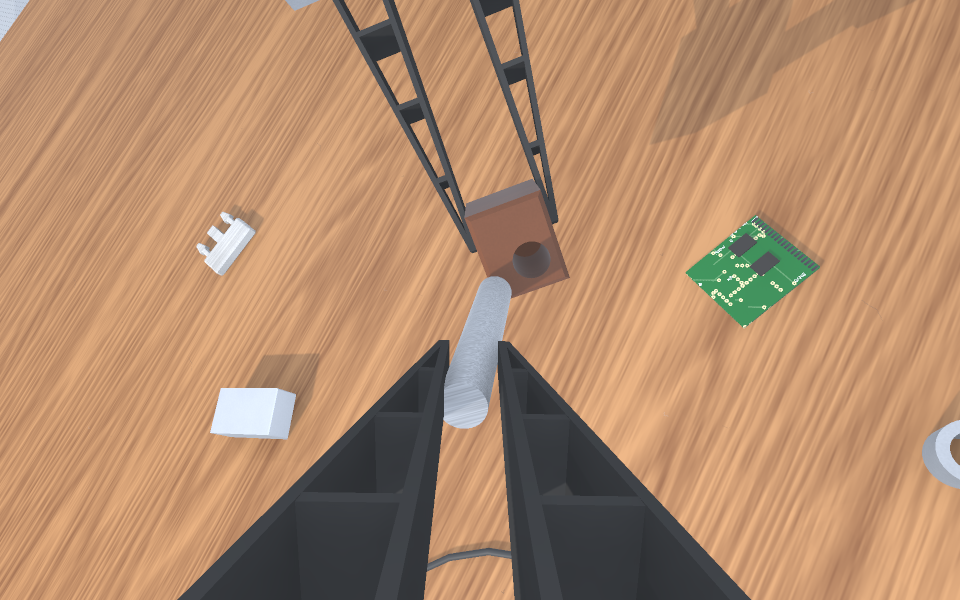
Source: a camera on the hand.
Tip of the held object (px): (494, 292)
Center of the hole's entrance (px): (531, 260)
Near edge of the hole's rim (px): (528, 241)
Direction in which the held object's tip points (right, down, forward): [0.11, -0.35, 0.93]
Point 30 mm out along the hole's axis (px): (539, 283)
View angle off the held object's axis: 20 degrees
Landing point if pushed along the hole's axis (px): (494, 289)
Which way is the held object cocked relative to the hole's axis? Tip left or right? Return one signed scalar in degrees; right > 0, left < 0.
7
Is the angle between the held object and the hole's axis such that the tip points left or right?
Right
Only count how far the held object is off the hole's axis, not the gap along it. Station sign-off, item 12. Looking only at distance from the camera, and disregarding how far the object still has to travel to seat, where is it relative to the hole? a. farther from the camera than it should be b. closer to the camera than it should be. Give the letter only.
a
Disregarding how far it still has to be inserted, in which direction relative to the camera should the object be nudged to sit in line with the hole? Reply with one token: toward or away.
toward
